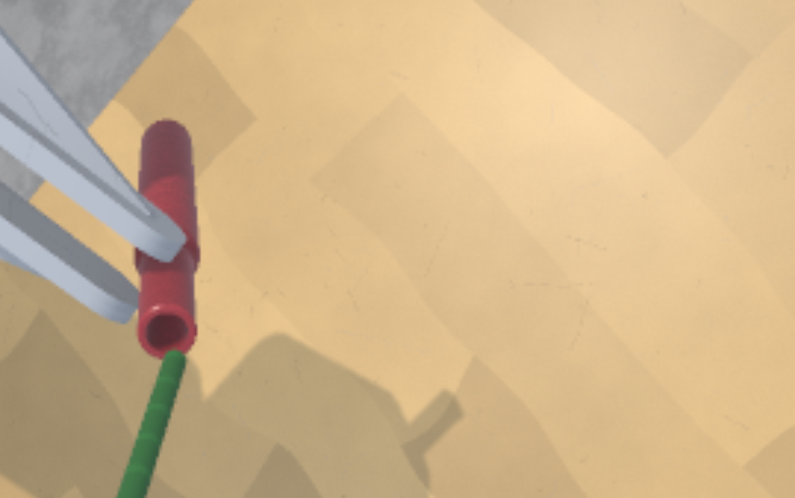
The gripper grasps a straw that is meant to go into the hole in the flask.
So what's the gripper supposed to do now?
Tilt the straw's tail end 9.4° right and 2.7° closer to the camera, pivoting on its tip. Shift the straw 1.4 mm left and 2.3 mm closer to the camera. Then push it straight in.
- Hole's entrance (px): (167, 333)
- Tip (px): (175, 360)
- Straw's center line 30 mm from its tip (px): (144, 456)
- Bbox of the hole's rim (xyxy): [145, 313, 188, 353]
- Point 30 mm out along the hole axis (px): (167, 417)
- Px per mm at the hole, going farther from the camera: 5.3
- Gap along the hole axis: 5.8 mm
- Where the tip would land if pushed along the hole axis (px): (174, 345)
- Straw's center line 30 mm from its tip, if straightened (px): (176, 449)
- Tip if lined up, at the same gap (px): (167, 347)
